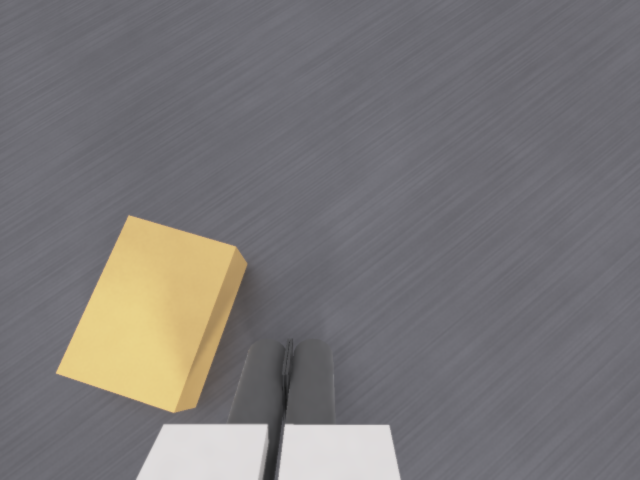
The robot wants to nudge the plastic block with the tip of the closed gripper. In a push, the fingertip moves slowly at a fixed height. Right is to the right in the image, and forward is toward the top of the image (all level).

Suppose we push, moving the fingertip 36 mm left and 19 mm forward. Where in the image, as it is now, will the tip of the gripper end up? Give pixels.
(180, 303)

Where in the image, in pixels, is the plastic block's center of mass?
(162, 312)

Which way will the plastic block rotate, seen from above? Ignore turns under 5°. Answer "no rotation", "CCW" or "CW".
CCW

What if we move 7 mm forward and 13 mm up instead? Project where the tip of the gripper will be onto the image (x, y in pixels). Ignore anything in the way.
(287, 337)

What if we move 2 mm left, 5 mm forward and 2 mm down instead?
(284, 349)
